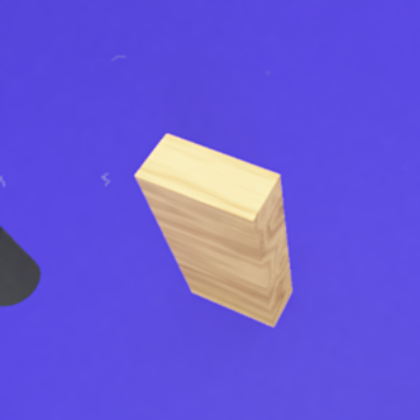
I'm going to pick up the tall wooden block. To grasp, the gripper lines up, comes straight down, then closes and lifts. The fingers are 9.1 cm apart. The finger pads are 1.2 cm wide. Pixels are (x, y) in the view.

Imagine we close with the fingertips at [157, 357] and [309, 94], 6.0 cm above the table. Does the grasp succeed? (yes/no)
yes
